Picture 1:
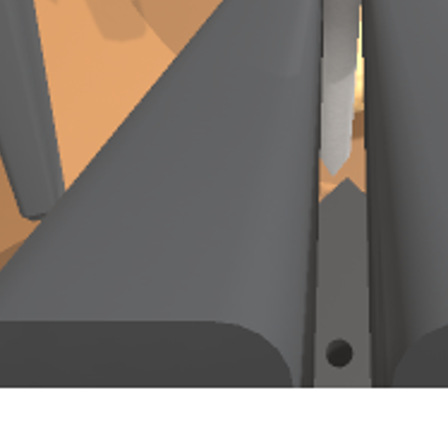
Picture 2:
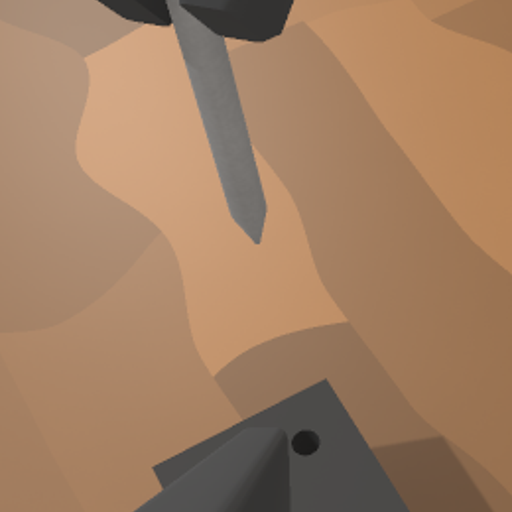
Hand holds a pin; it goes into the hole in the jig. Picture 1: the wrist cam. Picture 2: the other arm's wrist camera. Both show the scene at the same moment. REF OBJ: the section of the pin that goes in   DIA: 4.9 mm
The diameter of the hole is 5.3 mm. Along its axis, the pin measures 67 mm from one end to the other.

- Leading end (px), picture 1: (333, 173)
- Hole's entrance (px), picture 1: (339, 353)
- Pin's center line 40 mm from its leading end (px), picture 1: (340, 30)
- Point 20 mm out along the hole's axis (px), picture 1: (338, 311)
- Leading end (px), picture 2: (257, 242)
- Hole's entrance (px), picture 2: (305, 442)
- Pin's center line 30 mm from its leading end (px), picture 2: (214, 88)
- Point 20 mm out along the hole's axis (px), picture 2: (294, 391)
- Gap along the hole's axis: 67.7 mm
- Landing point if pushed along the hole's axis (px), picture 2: (306, 455)
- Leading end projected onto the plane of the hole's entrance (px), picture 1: (334, 339)
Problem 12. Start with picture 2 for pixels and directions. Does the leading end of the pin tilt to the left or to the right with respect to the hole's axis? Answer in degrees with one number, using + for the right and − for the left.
2
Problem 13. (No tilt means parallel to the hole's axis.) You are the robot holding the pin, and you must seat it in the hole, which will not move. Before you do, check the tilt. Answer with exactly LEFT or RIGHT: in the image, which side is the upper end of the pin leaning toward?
LEFT
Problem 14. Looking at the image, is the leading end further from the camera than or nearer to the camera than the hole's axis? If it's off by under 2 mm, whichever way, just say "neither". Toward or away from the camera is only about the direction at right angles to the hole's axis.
Nearer
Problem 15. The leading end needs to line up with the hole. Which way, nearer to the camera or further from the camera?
Further
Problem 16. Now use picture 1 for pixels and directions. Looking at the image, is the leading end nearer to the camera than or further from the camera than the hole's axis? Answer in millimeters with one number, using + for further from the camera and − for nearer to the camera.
2.6
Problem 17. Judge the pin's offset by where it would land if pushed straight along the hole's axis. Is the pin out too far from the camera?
Yes
